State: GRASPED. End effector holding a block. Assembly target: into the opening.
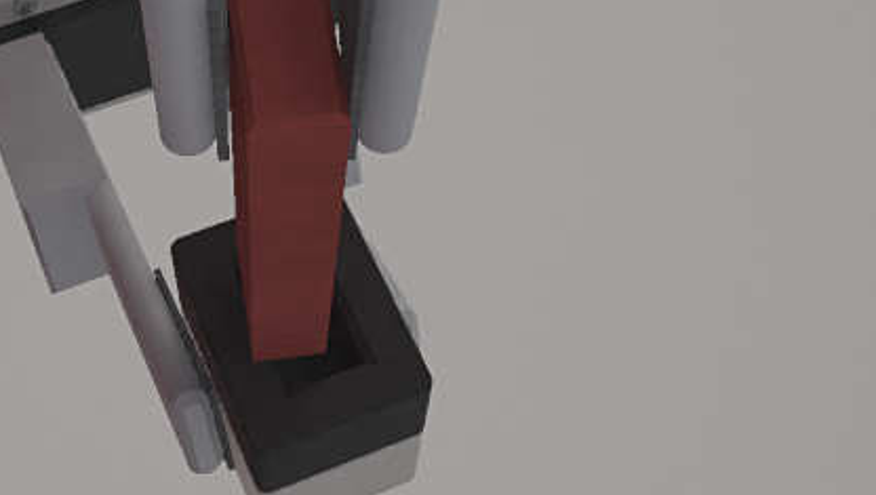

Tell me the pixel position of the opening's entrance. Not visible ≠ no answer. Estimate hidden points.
(298, 311)

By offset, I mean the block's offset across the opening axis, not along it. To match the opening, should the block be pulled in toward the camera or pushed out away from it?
Pulled in

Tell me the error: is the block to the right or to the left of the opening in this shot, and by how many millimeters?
To the left, 2.5 millimeters

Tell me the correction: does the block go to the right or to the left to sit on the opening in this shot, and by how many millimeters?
To the right, 2.5 millimeters

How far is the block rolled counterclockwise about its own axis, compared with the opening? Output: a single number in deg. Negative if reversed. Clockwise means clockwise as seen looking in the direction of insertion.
-14

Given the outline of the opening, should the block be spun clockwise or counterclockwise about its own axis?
Counterclockwise

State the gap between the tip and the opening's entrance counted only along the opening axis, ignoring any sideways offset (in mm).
2.4 mm

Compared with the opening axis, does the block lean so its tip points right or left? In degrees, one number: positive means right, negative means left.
-1

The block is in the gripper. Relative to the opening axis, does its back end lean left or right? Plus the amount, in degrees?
Right, 1°

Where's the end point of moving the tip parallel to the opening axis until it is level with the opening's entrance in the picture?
(280, 303)

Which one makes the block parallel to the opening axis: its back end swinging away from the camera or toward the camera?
Away

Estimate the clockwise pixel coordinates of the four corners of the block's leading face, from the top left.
(243, 243), (300, 236), (317, 349), (258, 357)

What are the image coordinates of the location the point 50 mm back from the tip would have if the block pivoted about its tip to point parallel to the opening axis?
(271, 98)

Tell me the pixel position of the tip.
(279, 295)

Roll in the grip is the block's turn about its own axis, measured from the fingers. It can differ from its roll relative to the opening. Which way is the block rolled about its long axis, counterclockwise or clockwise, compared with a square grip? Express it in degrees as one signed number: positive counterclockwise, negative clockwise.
7
